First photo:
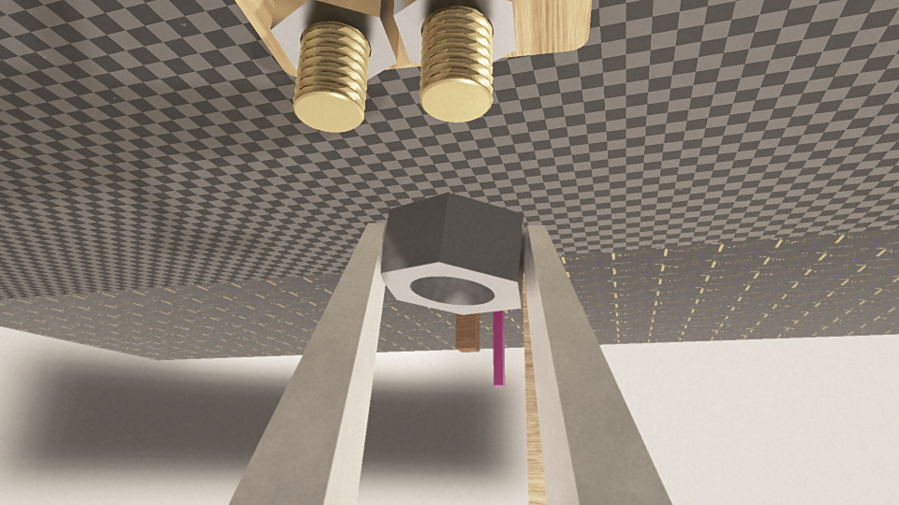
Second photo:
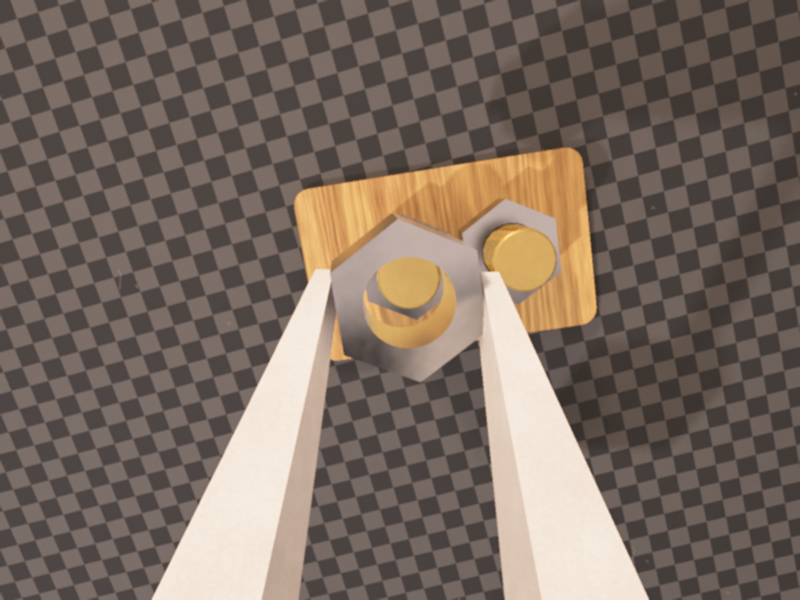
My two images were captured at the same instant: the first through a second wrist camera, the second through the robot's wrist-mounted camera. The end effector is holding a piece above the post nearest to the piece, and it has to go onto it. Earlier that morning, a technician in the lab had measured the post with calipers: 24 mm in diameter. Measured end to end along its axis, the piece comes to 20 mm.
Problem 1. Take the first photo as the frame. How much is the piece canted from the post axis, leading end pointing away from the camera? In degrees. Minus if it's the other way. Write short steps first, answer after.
Leading end at (460, 227)
20 mm back along its center line: (452, 290)
If it were straight, that would be at (459, 291)
The difference has a component of 0.8 px toward the camera
At about 0.98 px/mm, that's 0.8 / 0.98 = 0.8 mm
Its tail end leans asin(0.8 / 20) = 2° that way, so its leading end points away from the camera
Answer: 2
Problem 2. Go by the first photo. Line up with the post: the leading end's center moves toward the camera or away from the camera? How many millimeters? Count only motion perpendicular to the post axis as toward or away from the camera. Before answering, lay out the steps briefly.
Leading end at (460, 227), post at (455, 103)
Gap along the axis ≈ 41.9 mm
Pushed straight on, it lands at (461, 109)
Its miss has a component of 6.7 px away from the camera
Scale that way ≈ 1.83 px/mm
Offset = 6.7 / 1.83 = 3.7 mm
Answer: 3.7 mm toward
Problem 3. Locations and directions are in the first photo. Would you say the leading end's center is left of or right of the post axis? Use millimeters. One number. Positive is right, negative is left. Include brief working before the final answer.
Leading end at (460, 227), post at (455, 103)
Gap along the axis ≈ 41.9 mm
Pushed straight on, it lands at (461, 109)
Its miss has a component of 6.0 px right
Scale that way ≈ 3.09 px/mm
Offset = 6.0 / 3.09 = 1.9 mm
Answer: 1.9
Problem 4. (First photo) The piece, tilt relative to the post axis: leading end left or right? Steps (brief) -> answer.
Leading end at (460, 227)
20 mm back along its center line: (452, 290)
If it were straight, that would be at (459, 291)
The difference has a component of 7.1 px left
At about 3.48 px/mm, that's 7.1 / 3.48 = 2.0 mm
Its tail end leans asin(2.0 / 20) = 6° that way, so its leading end points right
Answer: right
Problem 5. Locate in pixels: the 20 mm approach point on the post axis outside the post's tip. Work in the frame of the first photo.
(454, 157)
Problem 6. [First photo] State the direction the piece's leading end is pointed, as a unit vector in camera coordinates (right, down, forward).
[0.12, -0.92, 0.38]
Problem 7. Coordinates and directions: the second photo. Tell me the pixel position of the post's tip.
(408, 278)
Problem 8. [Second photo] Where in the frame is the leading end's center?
(402, 287)
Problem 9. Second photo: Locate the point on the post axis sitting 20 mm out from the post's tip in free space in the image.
(408, 287)
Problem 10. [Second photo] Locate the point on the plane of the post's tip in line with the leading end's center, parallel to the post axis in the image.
(403, 268)
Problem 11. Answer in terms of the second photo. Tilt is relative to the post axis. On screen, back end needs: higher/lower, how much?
Higher, 3°
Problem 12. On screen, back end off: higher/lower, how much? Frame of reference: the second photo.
Lower, 3°
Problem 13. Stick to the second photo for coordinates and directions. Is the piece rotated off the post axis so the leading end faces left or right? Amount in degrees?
6 deg left
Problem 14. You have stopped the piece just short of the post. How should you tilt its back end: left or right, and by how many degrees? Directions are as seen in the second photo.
Left, 6°
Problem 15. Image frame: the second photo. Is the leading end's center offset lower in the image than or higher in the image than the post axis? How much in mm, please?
3.7 mm higher
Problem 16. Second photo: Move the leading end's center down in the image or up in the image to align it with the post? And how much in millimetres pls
3.7 mm down
